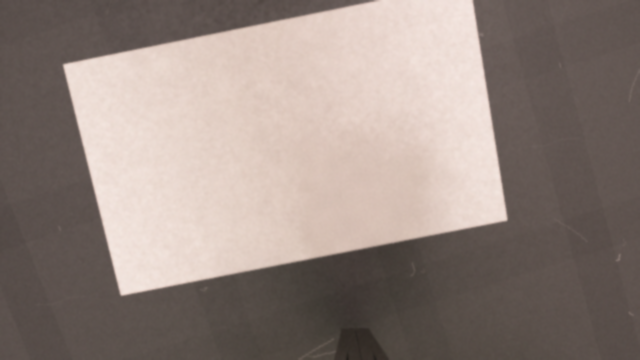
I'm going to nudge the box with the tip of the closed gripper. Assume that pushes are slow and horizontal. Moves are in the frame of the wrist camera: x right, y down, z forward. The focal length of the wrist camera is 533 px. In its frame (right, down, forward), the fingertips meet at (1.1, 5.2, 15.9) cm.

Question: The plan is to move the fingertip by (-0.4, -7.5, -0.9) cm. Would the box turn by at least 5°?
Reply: Yes

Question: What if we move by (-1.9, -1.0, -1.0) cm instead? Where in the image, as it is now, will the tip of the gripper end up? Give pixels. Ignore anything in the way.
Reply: (288, 328)
